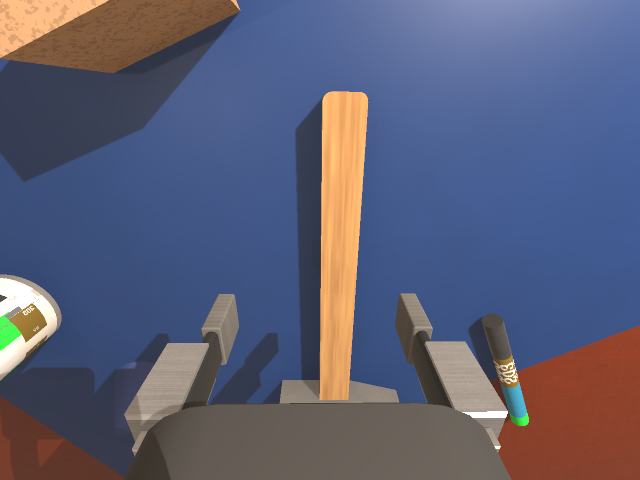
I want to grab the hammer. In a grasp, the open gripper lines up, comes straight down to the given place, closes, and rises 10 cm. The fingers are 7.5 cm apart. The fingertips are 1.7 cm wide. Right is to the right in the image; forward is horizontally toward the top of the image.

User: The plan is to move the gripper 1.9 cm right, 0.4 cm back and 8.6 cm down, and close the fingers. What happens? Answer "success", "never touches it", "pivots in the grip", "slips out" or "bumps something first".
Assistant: pivots in the grip

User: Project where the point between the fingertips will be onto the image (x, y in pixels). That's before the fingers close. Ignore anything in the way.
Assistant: (342, 240)

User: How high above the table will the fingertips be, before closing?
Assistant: 0.9 cm

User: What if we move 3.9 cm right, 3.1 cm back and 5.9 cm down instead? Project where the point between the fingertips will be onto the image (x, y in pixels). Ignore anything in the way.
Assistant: (374, 292)

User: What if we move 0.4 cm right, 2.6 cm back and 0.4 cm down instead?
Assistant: (325, 346)
